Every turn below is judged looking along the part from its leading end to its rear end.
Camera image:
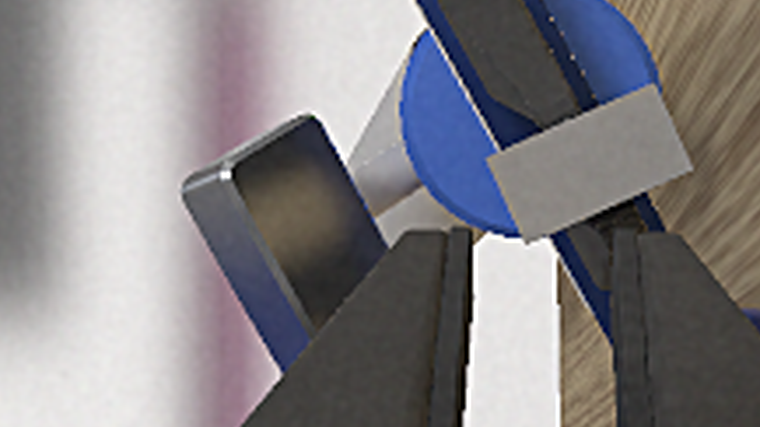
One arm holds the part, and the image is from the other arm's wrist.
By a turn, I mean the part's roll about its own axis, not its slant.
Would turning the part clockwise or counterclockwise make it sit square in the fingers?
counterclockwise
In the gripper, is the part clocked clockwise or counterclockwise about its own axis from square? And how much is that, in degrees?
clockwise, 5°
